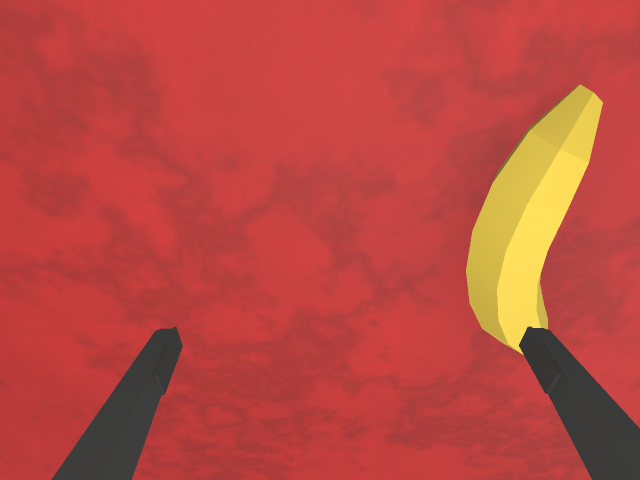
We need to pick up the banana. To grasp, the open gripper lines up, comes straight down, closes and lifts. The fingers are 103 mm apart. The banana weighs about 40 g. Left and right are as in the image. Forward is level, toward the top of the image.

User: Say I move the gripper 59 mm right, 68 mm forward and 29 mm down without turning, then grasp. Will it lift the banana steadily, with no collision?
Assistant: No.

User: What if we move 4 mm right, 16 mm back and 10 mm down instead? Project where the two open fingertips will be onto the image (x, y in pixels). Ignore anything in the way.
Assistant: (210, 344) and (506, 344)

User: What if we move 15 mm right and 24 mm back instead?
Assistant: (238, 383) and (543, 383)

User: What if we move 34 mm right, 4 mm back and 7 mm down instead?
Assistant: (294, 328) and (611, 327)

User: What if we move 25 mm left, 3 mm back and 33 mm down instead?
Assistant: (141, 272) and (413, 272)

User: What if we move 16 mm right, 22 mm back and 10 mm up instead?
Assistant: (235, 408) and (565, 407)

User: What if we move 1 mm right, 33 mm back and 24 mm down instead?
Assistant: (218, 344) and (471, 344)

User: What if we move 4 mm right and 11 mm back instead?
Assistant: (201, 358) and (525, 357)
